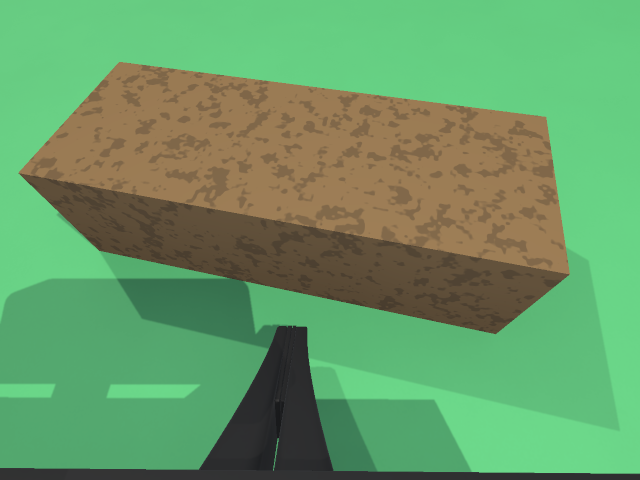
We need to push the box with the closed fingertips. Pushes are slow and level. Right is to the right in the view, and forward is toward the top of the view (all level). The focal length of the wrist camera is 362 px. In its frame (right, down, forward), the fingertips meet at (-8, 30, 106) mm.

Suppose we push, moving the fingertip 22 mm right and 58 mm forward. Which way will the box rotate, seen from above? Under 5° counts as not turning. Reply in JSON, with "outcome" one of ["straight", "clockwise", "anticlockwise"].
{"outcome": "anticlockwise"}
